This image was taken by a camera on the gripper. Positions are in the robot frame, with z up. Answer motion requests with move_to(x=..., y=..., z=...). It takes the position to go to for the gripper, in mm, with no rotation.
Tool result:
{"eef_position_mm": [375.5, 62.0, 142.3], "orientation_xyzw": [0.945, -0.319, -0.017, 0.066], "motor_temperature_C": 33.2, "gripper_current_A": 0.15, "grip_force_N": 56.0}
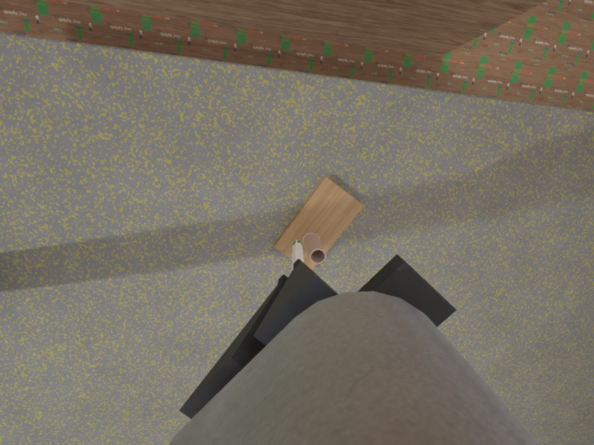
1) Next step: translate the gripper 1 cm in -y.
move_to(x=375.5, y=52.0, z=142.3)
